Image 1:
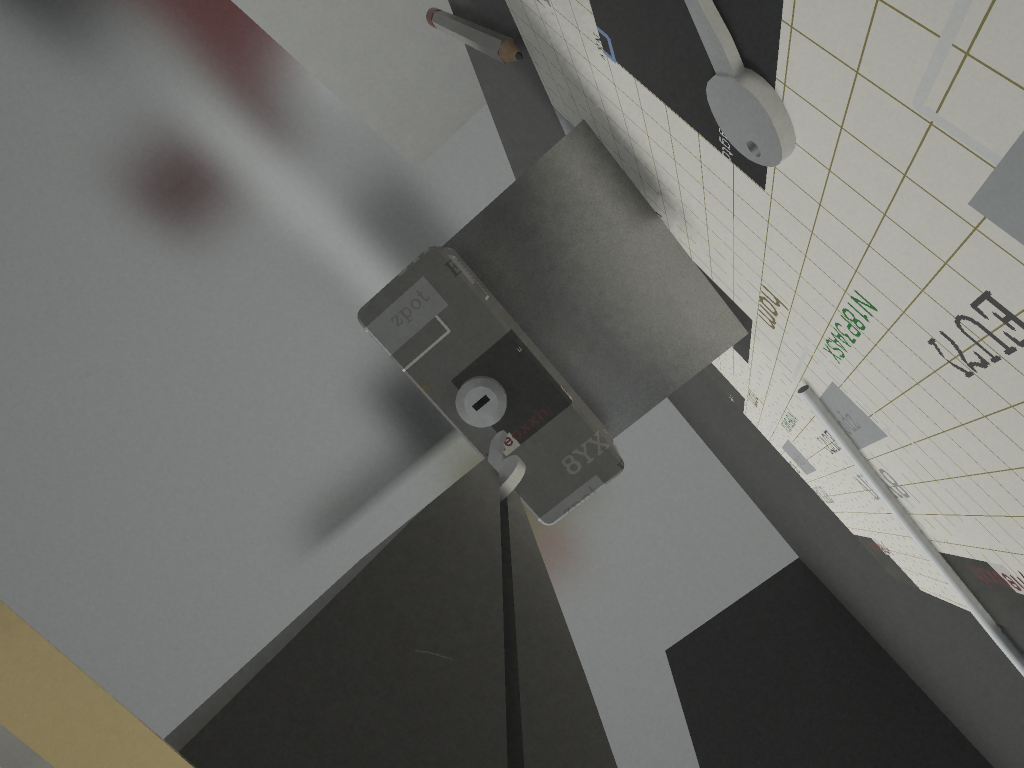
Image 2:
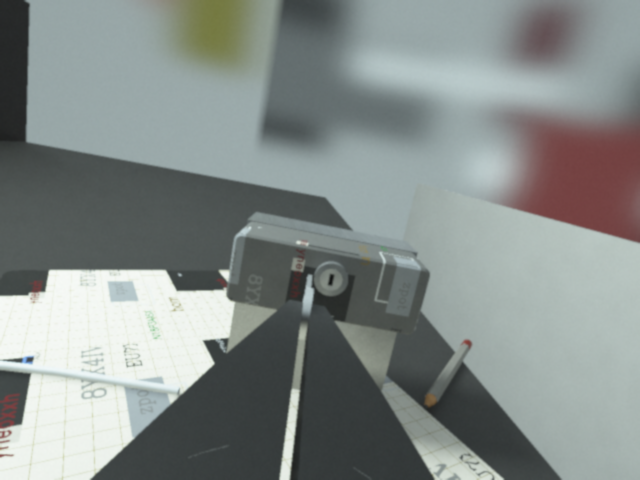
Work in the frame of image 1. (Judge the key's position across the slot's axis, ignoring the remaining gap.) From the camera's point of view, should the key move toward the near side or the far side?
Toward the near side.

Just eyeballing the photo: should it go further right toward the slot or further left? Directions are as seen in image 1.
It should go further left.

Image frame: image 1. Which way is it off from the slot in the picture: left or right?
Right
